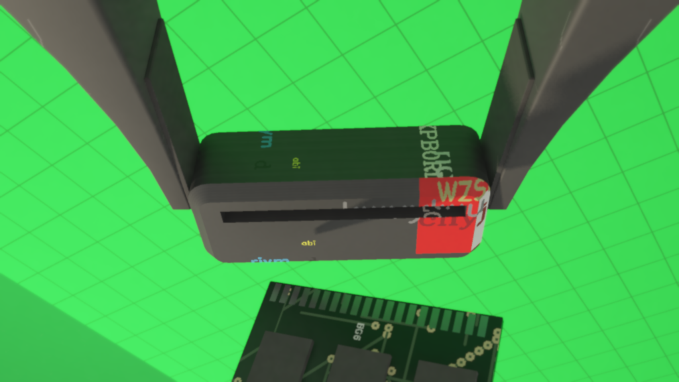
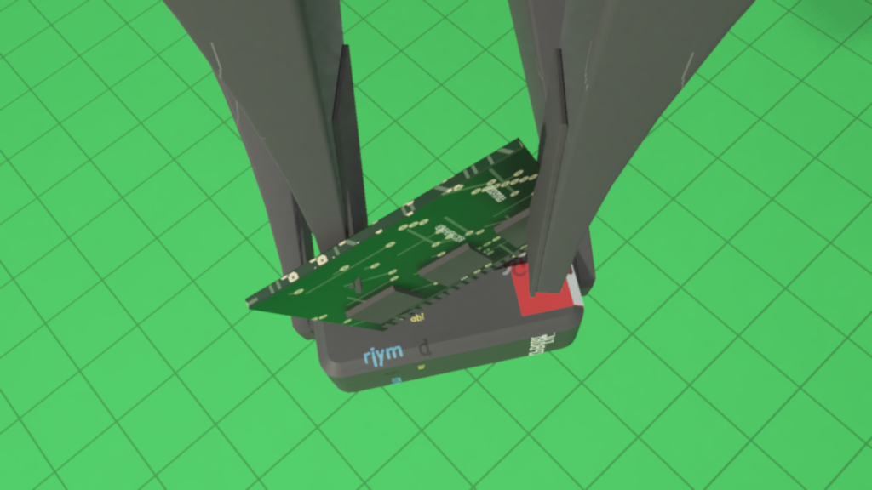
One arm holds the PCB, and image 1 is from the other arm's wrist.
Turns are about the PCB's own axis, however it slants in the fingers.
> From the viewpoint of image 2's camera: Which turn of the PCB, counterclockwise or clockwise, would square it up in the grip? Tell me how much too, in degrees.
clockwise, 28 degrees

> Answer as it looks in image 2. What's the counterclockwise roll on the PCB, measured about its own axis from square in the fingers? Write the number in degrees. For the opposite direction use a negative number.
28

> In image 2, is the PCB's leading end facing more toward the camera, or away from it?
away

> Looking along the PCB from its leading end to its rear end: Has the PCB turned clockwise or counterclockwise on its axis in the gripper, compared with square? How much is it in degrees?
clockwise, 28 degrees
